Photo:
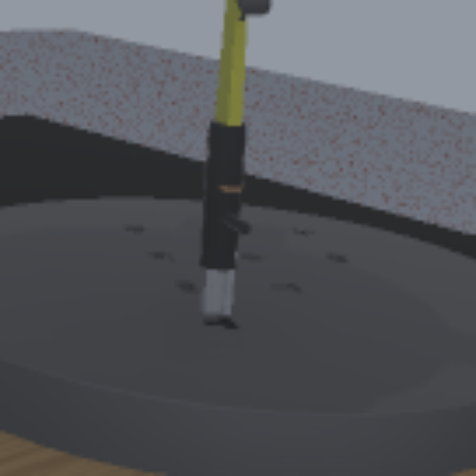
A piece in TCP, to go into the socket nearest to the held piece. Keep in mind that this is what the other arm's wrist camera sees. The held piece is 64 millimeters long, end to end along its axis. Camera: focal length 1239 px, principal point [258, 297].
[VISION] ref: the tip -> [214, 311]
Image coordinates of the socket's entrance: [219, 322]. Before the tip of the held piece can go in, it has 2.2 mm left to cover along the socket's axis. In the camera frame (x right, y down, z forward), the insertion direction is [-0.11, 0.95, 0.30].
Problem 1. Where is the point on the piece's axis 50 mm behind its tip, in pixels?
[234, 36]
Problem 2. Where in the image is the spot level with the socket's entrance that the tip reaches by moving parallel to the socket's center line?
[213, 322]
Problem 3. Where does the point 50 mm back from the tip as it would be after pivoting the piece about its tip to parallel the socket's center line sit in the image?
[244, 38]
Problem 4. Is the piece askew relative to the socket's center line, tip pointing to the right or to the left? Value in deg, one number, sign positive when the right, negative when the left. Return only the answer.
+2.0
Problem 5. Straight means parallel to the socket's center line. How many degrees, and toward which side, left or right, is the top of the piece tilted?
2.0 degrees, left
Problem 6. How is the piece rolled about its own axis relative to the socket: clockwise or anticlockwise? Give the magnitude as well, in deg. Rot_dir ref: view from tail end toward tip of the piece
Hard to tell from this view: somewhere between 33.0° clockwise and 30.0° anticlockwise. A closer look or another angle would help.
